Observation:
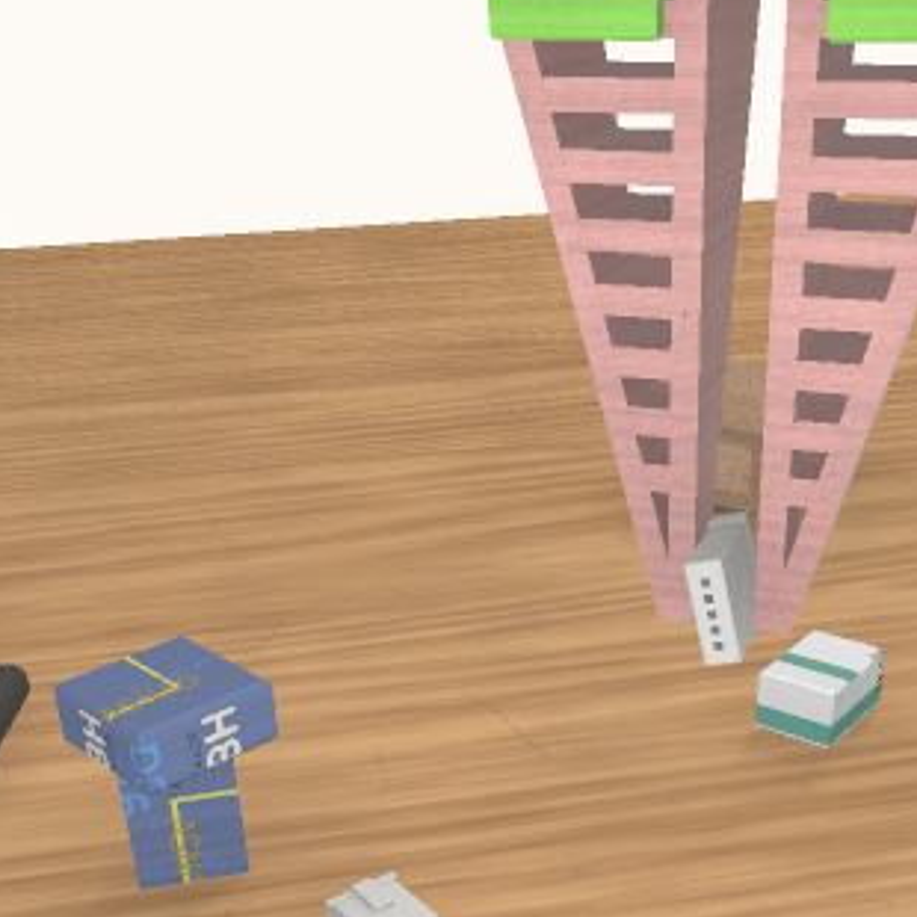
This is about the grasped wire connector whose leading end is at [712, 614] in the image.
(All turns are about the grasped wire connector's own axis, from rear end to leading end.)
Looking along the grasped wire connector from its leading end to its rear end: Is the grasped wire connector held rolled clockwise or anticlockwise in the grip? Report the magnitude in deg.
15° anticlockwise

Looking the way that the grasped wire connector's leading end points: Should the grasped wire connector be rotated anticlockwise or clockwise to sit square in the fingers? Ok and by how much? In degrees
15° anticlockwise
